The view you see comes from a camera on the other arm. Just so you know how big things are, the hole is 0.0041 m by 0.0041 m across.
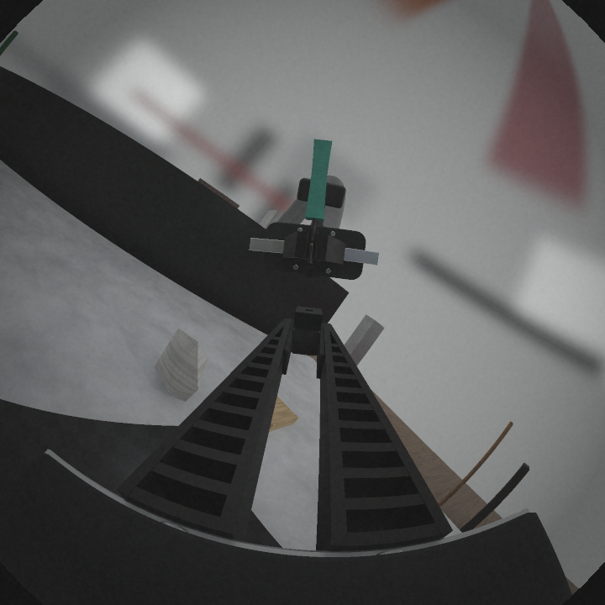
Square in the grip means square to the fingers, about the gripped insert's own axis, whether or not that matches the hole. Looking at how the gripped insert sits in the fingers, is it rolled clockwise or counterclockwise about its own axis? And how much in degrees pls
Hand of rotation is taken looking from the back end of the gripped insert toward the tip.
Unclear from this view: somewhere between 51° clockwise and 14° counterclockwise. I'd look again from closer, or from another side.
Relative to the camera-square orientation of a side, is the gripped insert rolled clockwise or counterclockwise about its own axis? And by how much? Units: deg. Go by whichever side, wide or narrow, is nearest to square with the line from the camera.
Unclear from this view: probably between 24° clockwise and 42° counterclockwise. A closer look or another angle would help.
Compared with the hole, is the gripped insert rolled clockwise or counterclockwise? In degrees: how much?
Can't tell exactly from this view: probably between 21° clockwise and 44° counterclockwise. I'd look again from closer, or from another side.
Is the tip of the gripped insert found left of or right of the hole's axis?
left
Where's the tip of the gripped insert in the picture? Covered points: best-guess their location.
(307, 277)
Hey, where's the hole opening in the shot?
(309, 310)
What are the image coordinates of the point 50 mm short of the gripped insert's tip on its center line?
(318, 186)
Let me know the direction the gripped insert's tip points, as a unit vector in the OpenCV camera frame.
[-0.11, 0.97, 0.20]
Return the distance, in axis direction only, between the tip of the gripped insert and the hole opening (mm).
17.7 mm
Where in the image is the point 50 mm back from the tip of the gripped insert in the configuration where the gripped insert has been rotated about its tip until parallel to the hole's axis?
(318, 186)
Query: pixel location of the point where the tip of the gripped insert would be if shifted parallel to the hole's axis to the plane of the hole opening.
(304, 309)
